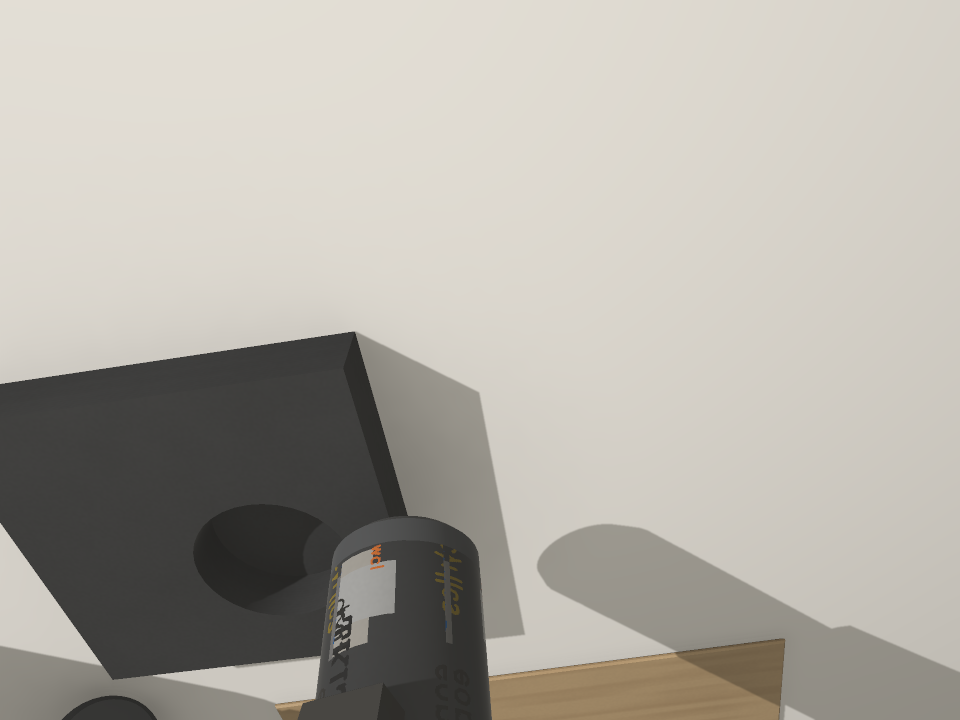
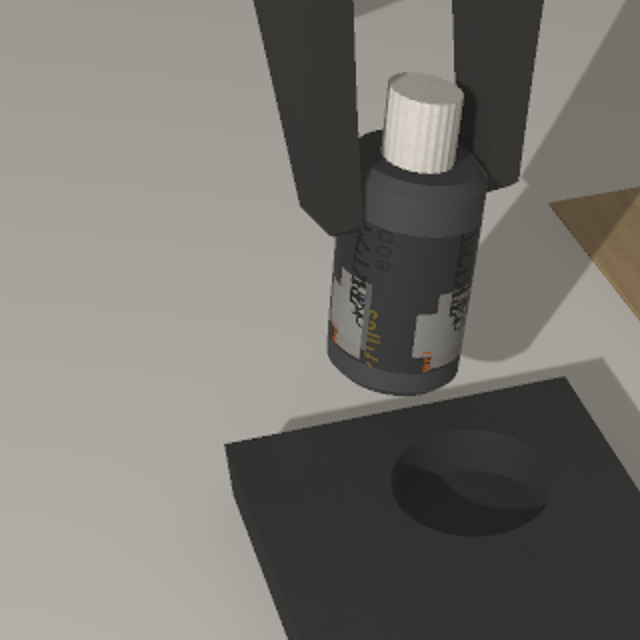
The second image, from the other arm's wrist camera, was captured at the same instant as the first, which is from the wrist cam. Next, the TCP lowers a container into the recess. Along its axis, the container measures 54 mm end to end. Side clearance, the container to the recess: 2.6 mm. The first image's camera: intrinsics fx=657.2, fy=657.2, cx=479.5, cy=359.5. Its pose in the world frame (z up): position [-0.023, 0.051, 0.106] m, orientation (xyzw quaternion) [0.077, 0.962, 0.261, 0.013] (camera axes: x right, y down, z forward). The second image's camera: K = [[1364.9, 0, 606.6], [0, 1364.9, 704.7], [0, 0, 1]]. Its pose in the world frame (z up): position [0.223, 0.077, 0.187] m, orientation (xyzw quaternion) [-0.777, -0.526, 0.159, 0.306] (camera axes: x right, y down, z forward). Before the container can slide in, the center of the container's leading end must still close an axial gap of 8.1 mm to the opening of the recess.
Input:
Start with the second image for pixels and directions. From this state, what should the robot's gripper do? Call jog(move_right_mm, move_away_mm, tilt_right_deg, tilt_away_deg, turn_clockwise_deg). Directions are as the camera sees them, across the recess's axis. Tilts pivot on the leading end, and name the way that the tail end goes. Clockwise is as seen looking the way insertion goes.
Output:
jog(14.8, -25.7, -9, -4, 0)
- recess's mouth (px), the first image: (273, 563)
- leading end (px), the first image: (406, 553)
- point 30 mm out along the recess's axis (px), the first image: (225, 708)
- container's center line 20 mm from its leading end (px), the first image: (404, 663)
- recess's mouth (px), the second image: (472, 481)
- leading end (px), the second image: (392, 364)
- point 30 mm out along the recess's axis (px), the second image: (472, 349)
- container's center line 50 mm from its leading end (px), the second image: (423, 114)
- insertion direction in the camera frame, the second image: [-0.07, 0.64, 0.76]
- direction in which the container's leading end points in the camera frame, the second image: [-0.21, 0.70, 0.68]
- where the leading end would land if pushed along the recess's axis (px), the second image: (394, 398)
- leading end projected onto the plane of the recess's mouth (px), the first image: (410, 521)
